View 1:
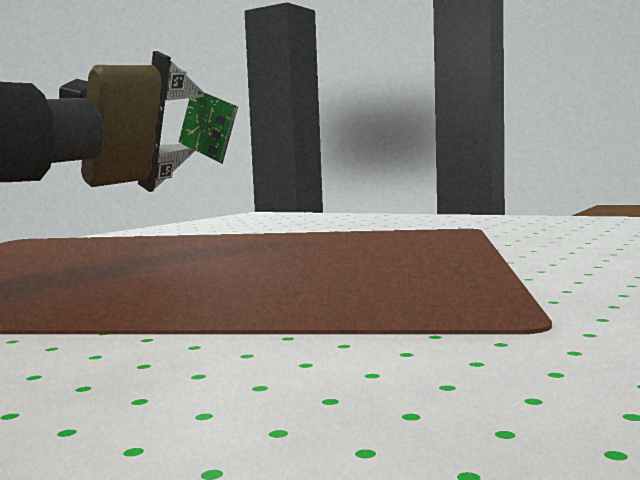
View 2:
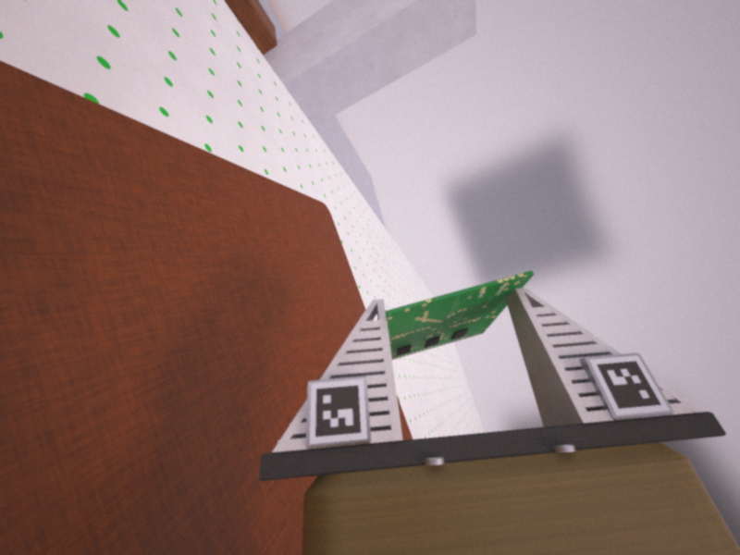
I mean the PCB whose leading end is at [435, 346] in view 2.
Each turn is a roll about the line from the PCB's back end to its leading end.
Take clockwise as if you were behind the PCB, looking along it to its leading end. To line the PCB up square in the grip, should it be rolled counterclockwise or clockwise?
Clockwise
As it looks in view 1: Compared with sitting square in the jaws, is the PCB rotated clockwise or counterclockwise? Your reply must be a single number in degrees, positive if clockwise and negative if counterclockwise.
11
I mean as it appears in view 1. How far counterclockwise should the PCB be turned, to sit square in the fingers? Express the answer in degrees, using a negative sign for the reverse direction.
11
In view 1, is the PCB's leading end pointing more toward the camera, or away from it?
Toward
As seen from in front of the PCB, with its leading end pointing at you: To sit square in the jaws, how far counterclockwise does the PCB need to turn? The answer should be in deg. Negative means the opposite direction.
11
